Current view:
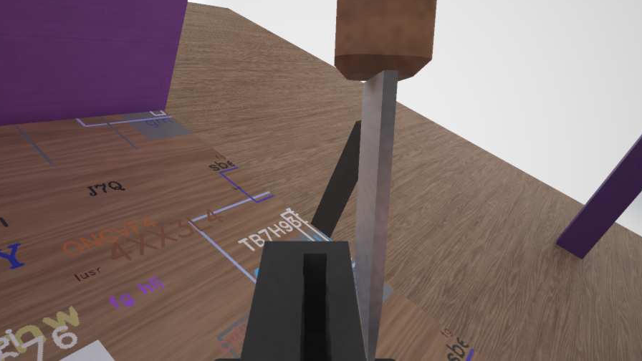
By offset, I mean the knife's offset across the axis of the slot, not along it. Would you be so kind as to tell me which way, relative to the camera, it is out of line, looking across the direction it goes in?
Toward the camera
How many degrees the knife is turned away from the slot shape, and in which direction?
3° clockwise
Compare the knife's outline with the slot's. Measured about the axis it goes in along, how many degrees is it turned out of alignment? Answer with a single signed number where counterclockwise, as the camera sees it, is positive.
-3 degrees
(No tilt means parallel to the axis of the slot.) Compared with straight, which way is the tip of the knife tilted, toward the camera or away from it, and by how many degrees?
Toward the camera, 12°
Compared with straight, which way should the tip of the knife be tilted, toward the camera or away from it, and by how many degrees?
Away from the camera, 12°
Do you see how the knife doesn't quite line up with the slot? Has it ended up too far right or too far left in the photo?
It's ended up too far right.
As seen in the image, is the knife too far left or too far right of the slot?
Too far right
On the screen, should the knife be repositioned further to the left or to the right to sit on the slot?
It should be repositioned further to the left.
